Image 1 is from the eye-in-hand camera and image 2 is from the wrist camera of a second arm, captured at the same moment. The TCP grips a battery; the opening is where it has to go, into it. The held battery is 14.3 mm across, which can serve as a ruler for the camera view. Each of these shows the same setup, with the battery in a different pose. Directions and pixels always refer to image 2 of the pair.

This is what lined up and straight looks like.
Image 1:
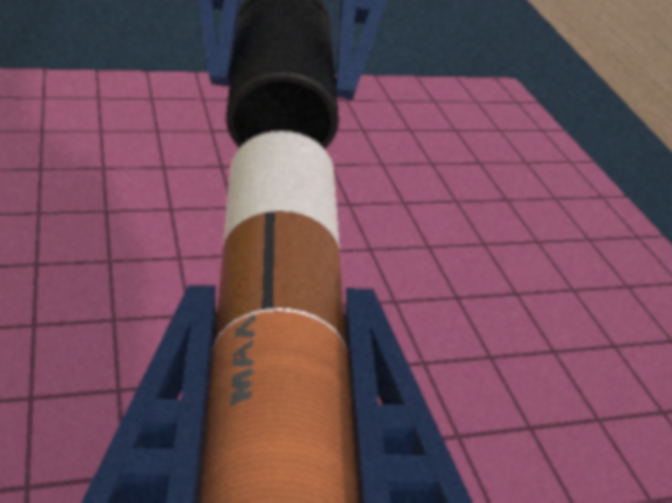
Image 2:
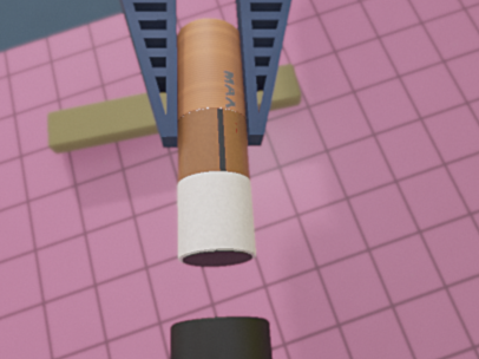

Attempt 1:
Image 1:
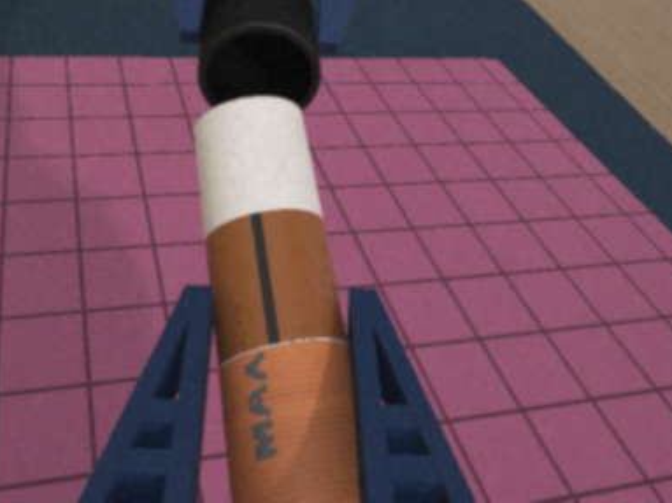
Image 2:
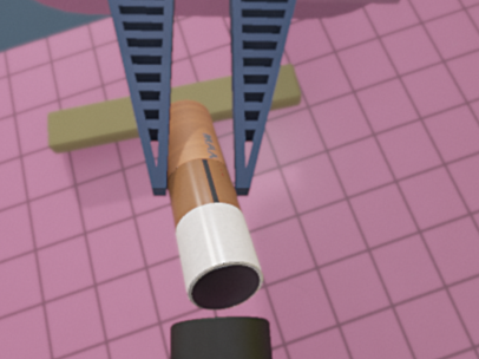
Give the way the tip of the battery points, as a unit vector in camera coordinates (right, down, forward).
[0.22, 0.56, -0.80]

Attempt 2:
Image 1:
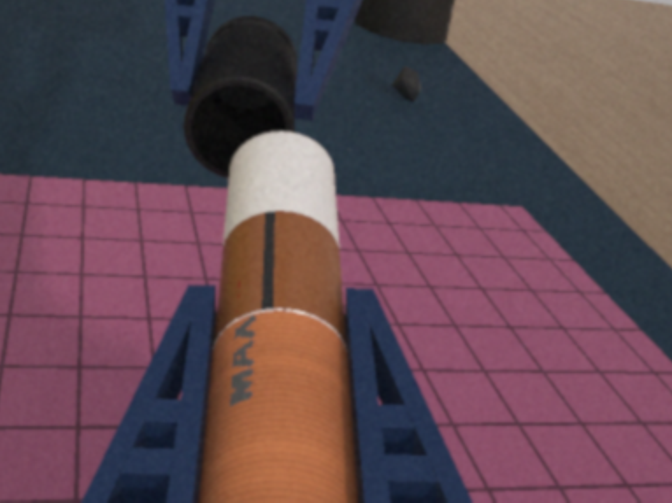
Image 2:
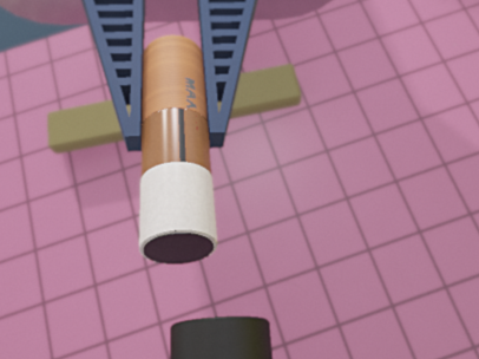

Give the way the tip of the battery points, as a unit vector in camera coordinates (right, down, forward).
[0.09, 0.75, -0.66]

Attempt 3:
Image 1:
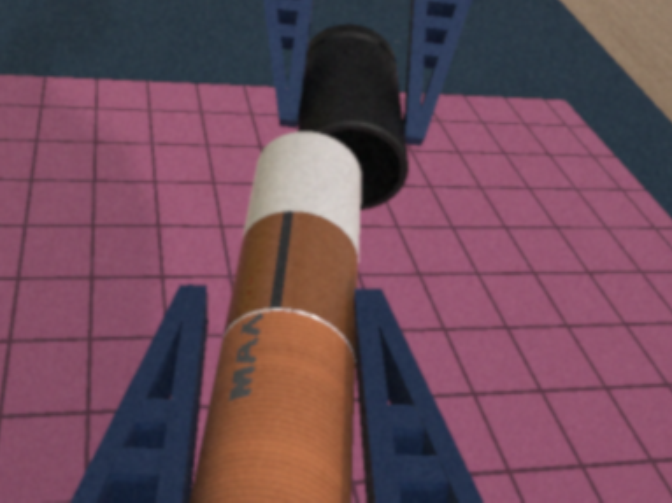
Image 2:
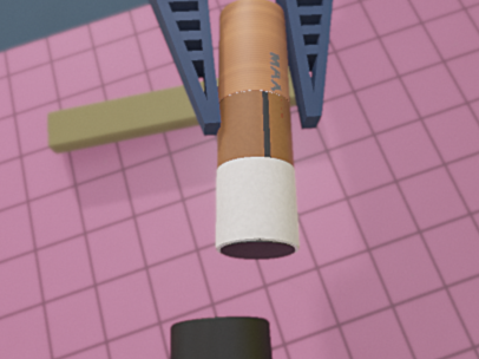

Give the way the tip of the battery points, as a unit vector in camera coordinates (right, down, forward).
[0.00, 0.86, -0.50]

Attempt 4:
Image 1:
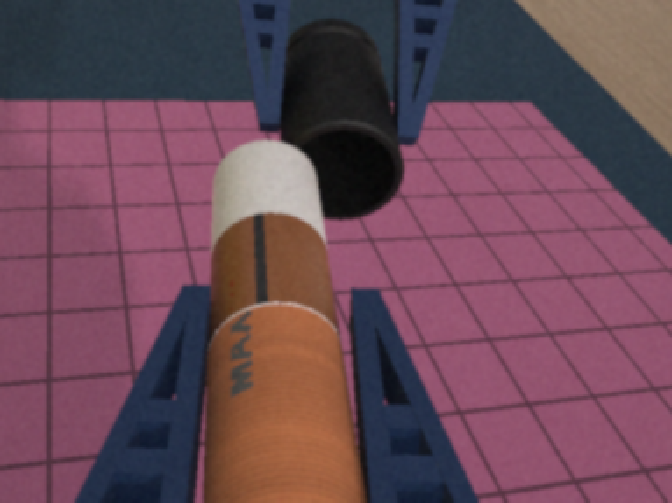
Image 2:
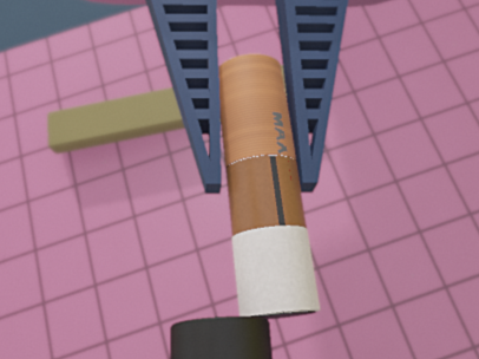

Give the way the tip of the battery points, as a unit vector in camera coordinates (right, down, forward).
[0.10, 0.89, -0.44]

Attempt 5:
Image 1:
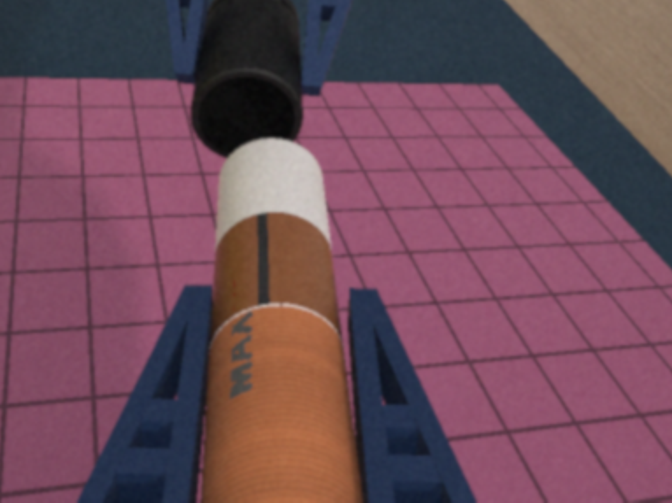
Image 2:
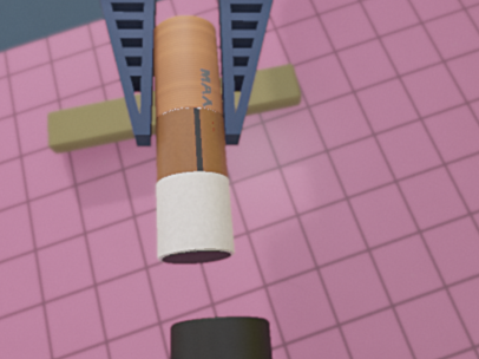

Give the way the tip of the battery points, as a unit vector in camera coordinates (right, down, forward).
[0.08, 0.89, -0.46]
